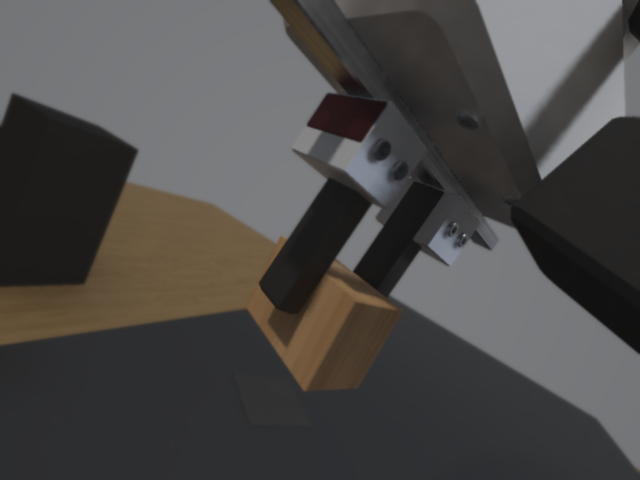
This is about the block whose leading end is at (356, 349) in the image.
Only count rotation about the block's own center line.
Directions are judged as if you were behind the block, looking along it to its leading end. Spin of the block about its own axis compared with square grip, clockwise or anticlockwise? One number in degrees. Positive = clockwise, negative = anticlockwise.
+9
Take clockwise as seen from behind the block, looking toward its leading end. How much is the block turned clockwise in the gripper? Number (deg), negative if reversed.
+9
